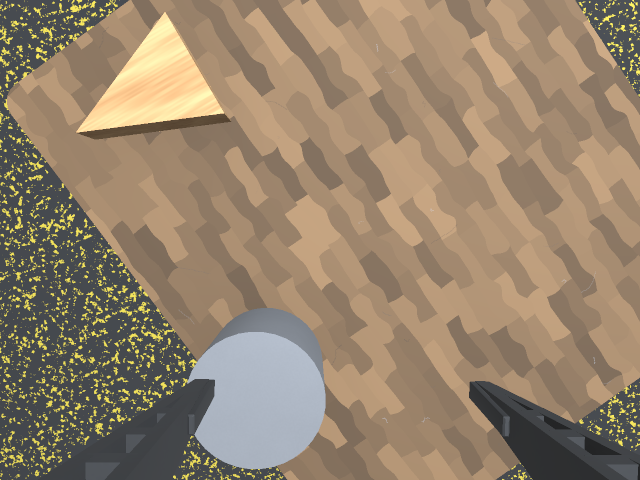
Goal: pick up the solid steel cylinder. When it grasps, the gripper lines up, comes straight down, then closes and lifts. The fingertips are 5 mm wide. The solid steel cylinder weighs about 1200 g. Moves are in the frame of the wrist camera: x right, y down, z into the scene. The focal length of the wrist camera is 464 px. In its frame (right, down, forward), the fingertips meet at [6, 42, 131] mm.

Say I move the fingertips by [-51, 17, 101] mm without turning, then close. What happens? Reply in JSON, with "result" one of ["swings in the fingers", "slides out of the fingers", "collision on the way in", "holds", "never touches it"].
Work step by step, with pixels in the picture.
Open fingertips: [158, 357] and [302, 358]
Their height above the table: 25 mm
Way in: a finger hits the solid steel cylinder at [304, 382].
Answer: {"result": "collision on the way in"}

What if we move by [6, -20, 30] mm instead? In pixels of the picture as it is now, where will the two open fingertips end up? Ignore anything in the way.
[252, 300] and [458, 303]

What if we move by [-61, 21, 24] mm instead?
[48, 428] and [265, 429]
